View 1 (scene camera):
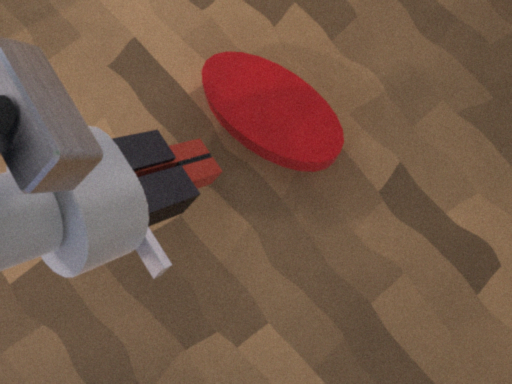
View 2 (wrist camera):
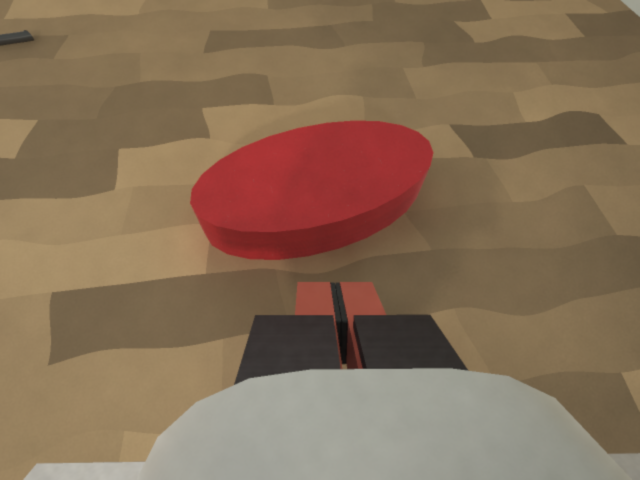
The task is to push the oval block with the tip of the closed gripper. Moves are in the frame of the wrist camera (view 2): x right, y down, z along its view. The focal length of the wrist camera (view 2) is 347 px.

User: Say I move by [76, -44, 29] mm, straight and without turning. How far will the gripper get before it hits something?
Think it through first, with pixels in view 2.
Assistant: Path of the gripper's tip: [334, 300] to [493, 196]
Height above the table: 15 mm to 15 mm
Nothing is in the way.
Answer: All the way
